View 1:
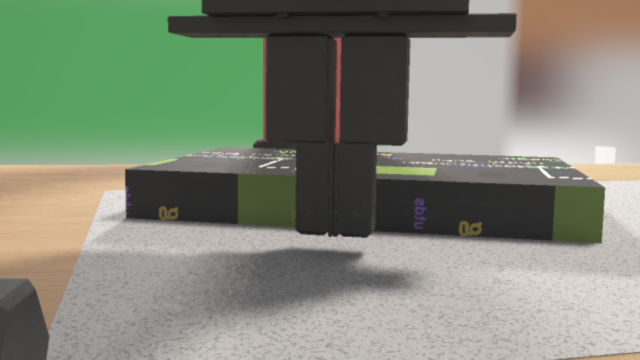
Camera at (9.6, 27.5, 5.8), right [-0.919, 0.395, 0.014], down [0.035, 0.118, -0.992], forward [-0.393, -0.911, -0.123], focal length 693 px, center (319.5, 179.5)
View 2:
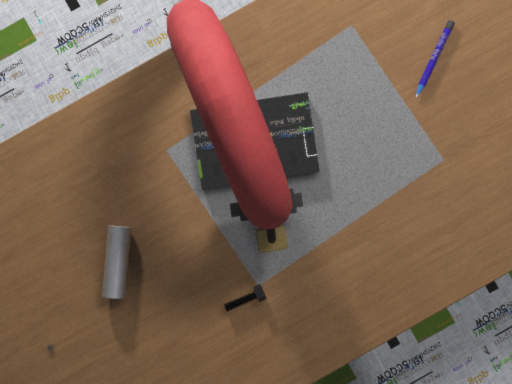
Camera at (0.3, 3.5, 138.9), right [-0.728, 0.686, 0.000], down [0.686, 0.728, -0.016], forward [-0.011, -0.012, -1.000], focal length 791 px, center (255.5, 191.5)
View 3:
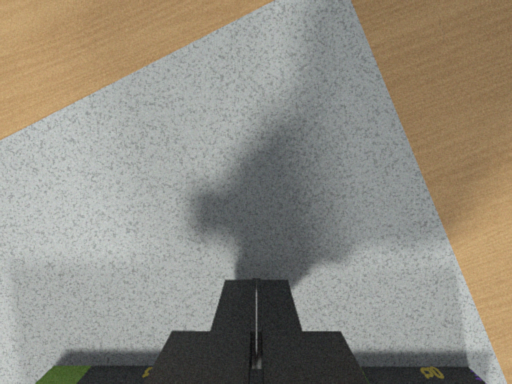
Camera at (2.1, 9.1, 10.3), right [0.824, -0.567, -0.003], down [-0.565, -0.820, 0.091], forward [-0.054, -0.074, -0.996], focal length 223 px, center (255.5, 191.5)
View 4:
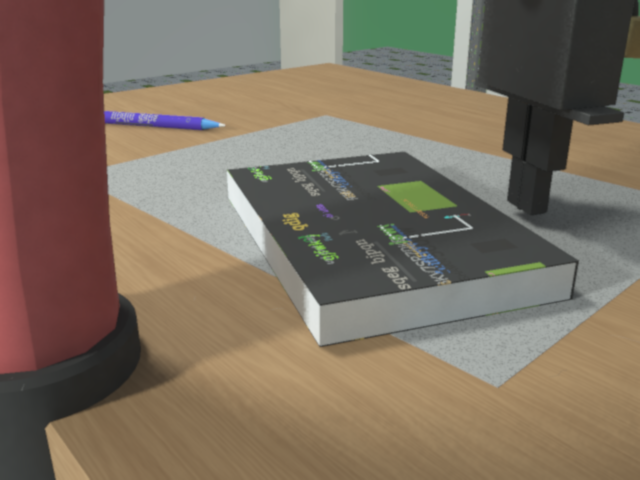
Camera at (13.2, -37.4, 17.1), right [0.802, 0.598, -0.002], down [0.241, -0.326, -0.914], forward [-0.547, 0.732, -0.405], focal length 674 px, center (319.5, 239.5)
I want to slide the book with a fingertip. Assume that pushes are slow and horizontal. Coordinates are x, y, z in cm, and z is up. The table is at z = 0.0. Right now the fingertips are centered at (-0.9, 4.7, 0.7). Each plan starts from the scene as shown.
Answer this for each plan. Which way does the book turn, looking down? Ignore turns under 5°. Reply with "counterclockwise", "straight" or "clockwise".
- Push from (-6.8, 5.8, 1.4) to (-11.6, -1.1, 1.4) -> counterclockwise
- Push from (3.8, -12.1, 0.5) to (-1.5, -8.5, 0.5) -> straight
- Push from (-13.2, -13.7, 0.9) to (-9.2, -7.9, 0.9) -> straight
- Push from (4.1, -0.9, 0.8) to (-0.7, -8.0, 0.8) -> clockwise
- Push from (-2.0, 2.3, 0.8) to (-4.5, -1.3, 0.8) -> straight
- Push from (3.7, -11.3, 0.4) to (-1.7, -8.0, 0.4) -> straight
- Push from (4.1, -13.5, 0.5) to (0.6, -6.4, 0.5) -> counterclockwise
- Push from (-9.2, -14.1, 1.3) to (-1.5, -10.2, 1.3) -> counterclockwise
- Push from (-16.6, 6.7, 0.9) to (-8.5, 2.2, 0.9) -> clockwise
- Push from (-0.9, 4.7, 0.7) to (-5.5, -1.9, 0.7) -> straight
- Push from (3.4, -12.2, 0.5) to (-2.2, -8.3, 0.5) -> straight
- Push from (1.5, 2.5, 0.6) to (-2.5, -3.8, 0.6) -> clockwise
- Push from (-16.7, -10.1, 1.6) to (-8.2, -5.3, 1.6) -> straight
